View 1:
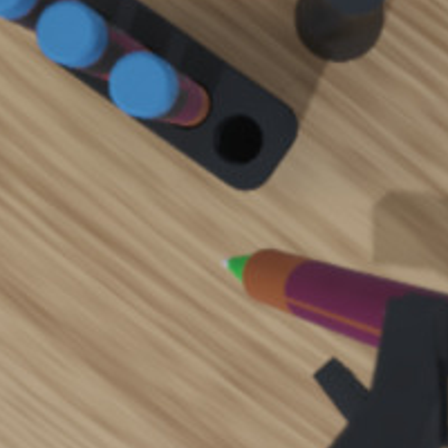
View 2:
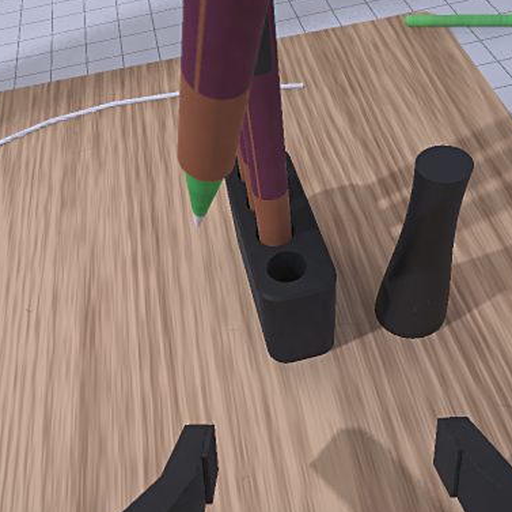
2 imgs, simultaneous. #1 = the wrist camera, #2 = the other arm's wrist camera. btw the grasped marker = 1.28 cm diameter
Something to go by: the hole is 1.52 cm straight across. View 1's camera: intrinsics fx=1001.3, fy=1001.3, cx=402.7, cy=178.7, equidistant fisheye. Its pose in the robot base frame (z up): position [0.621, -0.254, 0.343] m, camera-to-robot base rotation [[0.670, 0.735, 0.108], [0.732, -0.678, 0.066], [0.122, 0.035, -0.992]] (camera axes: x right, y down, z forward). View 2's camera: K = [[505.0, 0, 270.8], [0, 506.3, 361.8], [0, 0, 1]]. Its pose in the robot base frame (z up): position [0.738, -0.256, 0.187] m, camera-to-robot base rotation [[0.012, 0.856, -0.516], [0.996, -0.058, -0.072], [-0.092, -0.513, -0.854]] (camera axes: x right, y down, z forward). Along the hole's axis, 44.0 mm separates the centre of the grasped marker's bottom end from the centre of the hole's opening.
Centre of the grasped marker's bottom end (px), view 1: (224, 261)
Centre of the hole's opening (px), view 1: (238, 139)
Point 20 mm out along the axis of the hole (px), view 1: (234, 139)
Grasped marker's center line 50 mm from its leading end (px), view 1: (305, 288)
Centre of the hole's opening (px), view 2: (286, 266)
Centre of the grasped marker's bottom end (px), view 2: (197, 224)
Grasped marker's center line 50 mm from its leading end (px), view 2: (215, 85)
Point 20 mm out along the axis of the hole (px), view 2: (282, 226)
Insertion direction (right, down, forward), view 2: [0.09, 0.51, 0.85]
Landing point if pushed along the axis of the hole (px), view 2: (224, 317)
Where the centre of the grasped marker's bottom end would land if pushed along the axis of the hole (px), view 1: (232, 244)
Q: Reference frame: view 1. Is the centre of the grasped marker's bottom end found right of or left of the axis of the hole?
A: Left
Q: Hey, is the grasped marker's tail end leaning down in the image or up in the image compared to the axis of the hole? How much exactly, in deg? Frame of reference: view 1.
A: Down, 1°
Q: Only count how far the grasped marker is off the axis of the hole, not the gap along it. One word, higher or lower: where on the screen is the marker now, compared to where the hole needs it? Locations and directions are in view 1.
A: lower
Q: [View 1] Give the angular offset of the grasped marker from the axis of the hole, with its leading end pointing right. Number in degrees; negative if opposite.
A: -23
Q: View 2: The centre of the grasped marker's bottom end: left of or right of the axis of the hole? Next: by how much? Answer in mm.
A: Left, 25.4 mm
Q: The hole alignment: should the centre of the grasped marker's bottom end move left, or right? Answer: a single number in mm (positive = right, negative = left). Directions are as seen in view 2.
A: 25.4
